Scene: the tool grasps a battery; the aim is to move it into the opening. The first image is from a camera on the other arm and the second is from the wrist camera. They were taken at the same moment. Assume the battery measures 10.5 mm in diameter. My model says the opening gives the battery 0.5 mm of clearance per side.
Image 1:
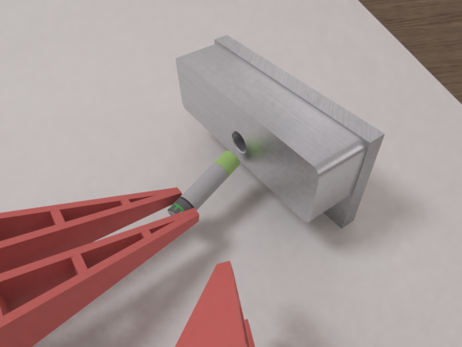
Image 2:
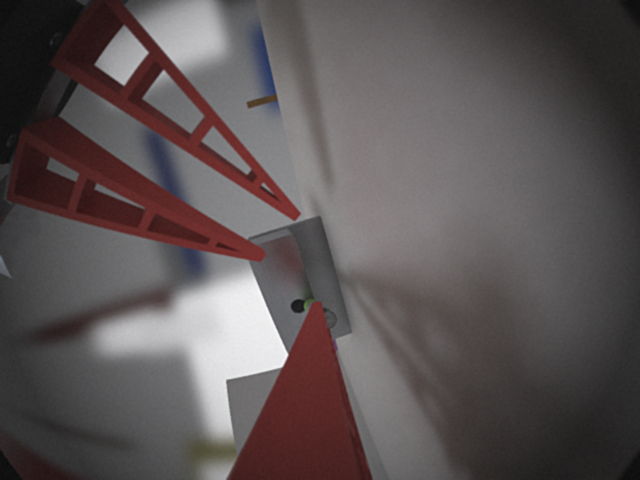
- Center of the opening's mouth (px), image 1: (238, 142)
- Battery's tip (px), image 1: (232, 157)
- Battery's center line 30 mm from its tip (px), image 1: (194, 197)
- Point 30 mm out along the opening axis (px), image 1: (188, 167)
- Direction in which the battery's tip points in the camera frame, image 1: [0.63, -0.67, 0.40]
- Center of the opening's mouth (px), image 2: (298, 306)
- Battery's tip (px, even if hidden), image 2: (311, 305)
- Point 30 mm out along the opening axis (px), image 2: (303, 328)
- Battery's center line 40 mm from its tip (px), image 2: (325, 318)
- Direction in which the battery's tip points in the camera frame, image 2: [-0.24, 0.08, 0.97]
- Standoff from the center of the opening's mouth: 4.1 mm
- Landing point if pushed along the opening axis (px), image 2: (310, 303)
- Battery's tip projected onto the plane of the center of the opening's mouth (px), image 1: (238, 154)
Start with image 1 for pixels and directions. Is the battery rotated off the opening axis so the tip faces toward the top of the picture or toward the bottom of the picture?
Up
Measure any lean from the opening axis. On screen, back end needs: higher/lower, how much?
Higher, 17°
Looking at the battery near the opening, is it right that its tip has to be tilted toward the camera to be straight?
Yes
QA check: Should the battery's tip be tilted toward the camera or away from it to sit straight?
The tip should be tilted 4° toward the camera.
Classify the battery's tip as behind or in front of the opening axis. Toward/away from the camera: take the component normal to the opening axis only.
Behind
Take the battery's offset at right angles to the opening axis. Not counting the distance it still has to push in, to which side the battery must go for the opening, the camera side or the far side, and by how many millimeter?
To the camera side, 6.8 mm.
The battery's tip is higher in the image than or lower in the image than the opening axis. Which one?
Lower
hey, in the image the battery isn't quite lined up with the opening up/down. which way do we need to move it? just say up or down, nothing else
up
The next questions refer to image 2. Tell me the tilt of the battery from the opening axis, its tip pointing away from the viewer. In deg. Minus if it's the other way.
15
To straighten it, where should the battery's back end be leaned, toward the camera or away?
It should be leaned away from the camera.
